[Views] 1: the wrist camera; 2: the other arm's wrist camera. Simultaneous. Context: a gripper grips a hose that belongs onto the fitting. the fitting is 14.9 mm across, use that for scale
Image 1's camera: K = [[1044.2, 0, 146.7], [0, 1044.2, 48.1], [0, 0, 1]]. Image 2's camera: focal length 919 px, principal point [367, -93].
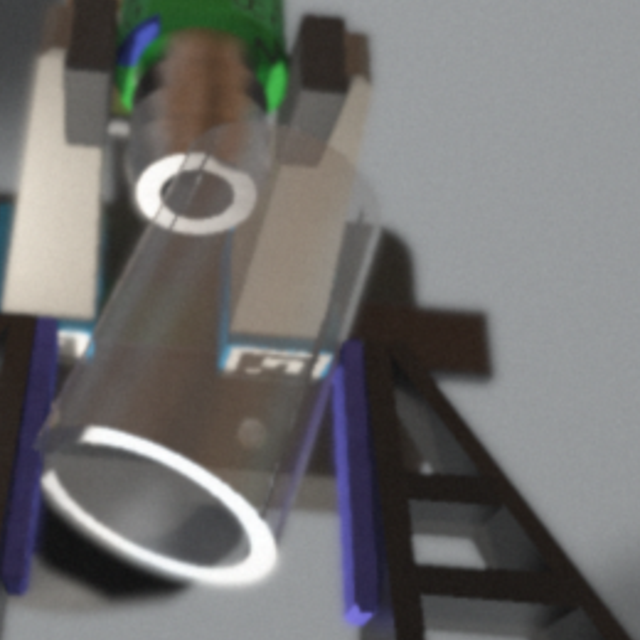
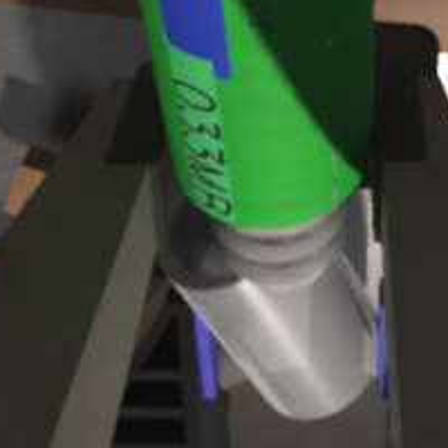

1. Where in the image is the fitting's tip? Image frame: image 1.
[196, 195]
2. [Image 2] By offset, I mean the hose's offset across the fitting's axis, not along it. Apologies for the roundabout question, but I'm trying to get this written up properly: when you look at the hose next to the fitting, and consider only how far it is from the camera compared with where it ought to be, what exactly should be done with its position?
Move it closer to the camera
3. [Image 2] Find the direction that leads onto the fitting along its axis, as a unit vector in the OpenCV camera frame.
[0.00, -0.79, -0.62]
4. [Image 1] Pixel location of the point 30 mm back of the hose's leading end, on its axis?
[153, 497]
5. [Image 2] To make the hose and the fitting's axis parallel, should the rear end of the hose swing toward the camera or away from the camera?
Away
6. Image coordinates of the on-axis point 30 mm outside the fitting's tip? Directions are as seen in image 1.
[186, 491]
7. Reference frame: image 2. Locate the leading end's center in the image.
[228, 216]
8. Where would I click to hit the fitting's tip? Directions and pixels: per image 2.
[282, 241]
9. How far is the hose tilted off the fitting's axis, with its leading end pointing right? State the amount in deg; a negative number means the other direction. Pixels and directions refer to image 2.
-18
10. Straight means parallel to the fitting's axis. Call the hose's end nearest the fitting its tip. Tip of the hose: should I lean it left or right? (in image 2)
Right.
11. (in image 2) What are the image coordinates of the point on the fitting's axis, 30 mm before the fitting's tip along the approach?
[295, 371]
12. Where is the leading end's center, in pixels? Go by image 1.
[280, 195]
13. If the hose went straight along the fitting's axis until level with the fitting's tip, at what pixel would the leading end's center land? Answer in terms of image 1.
[278, 157]
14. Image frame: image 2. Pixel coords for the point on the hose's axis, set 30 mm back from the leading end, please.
[317, 345]
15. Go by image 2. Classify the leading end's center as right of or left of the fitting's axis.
Left
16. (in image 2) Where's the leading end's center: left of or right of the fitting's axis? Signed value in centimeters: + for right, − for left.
-0.6
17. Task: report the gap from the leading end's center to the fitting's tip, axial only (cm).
0.5 cm
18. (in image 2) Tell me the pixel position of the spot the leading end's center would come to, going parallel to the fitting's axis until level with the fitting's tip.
[224, 191]
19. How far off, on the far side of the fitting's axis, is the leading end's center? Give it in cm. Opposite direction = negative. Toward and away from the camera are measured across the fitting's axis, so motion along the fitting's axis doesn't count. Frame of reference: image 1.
-0.5
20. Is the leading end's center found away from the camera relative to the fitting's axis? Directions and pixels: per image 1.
No
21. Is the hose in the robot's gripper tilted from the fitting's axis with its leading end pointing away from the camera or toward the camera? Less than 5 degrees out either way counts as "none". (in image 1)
none
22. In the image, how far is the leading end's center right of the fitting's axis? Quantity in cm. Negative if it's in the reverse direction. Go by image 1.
0.8
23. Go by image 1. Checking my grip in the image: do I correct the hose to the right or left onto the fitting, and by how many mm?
Left, 8 mm
